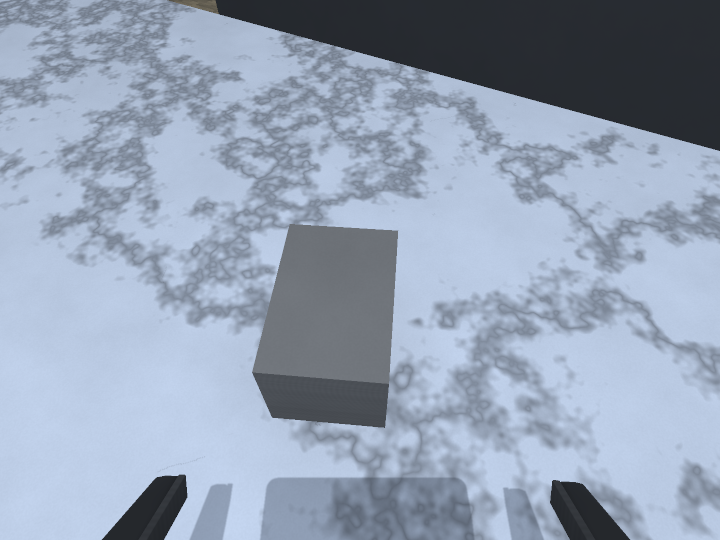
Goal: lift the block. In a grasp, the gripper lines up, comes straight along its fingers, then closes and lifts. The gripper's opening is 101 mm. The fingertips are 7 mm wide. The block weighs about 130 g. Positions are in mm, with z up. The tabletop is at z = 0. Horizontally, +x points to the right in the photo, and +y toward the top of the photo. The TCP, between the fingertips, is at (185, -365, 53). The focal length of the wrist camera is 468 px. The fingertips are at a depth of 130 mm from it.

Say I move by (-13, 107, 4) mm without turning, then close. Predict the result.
The fingers miss it, and close on air.

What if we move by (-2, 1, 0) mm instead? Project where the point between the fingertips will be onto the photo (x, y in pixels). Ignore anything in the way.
(361, 484)

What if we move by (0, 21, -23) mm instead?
(366, 439)

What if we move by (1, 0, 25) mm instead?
(370, 462)

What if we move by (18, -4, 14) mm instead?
(440, 490)

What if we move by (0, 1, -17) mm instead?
(367, 498)

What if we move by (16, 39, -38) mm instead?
(407, 404)

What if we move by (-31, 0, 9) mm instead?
(251, 480)
